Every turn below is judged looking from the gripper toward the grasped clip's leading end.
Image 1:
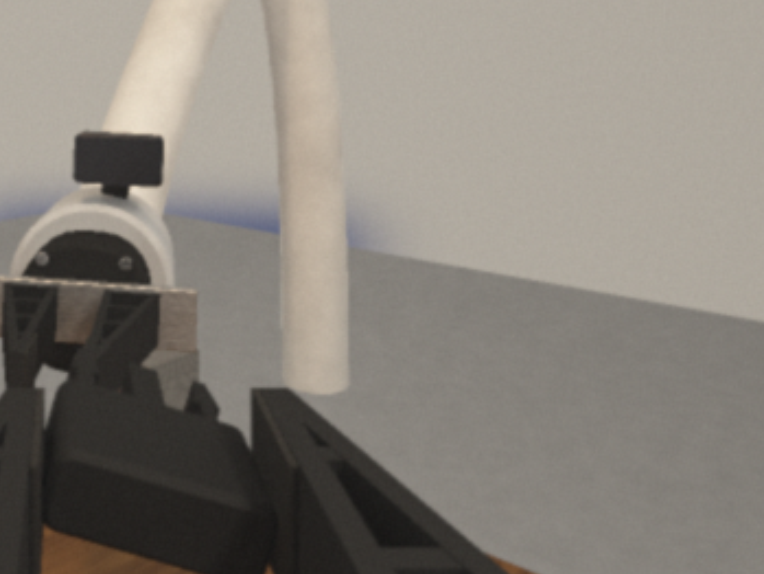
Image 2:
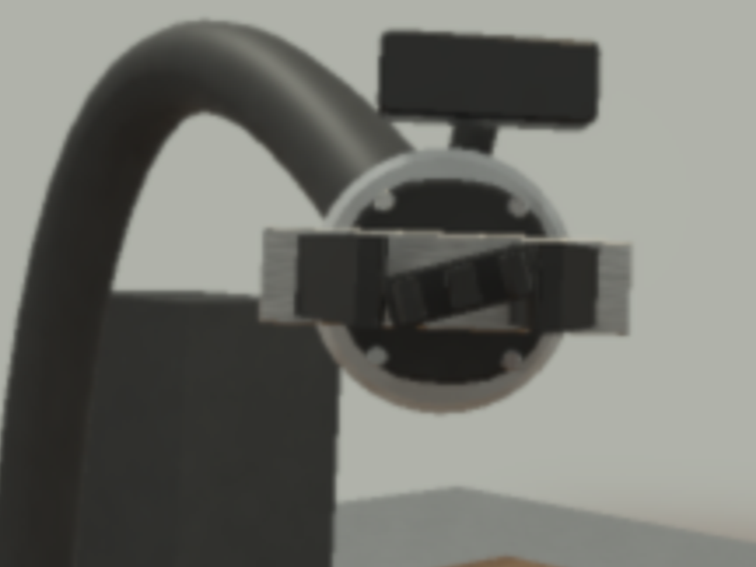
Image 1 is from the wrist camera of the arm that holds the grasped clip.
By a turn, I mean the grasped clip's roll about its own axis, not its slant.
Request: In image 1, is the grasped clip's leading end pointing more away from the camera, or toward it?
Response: Away
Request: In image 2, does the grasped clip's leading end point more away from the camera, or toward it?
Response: Toward
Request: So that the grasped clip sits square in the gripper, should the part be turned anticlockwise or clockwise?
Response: Anticlockwise
